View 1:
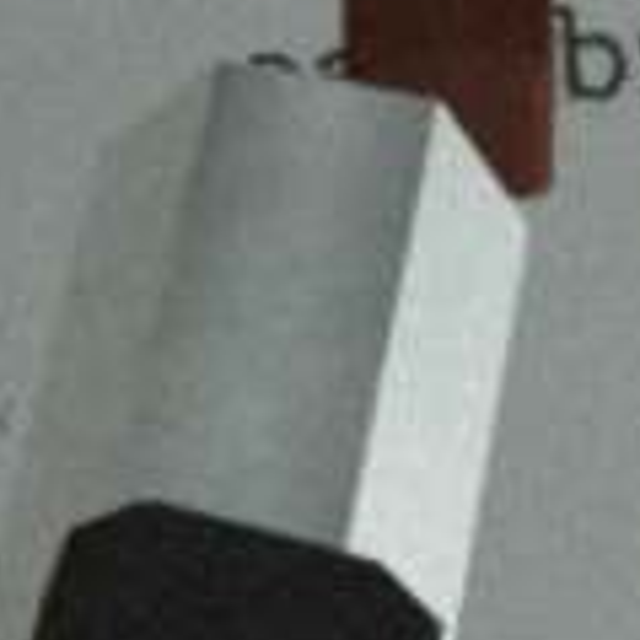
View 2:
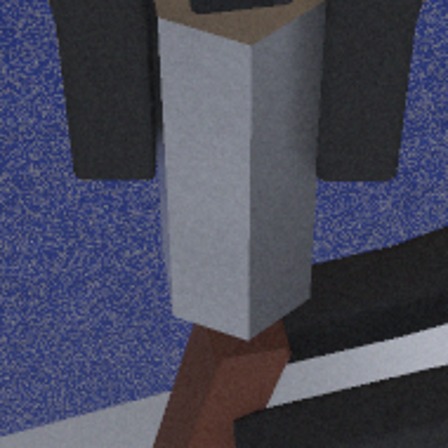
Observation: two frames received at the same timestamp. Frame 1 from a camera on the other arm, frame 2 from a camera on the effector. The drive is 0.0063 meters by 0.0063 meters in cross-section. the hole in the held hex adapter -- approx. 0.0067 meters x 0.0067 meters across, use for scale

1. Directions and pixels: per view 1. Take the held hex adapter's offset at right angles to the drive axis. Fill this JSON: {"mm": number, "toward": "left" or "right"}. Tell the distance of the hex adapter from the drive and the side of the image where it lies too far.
{"mm": 3.9, "toward": "left"}
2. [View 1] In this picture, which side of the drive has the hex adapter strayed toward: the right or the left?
It has strayed toward the left.
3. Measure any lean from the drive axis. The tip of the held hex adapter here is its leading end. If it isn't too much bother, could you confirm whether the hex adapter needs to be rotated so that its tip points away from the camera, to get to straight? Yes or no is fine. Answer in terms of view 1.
Yes
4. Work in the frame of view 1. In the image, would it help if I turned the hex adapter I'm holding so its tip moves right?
No
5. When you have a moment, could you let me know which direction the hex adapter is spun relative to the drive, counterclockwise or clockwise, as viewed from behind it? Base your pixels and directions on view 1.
Clockwise
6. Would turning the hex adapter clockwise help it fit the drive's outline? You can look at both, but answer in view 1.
No.
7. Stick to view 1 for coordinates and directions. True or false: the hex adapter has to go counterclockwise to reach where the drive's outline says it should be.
True.
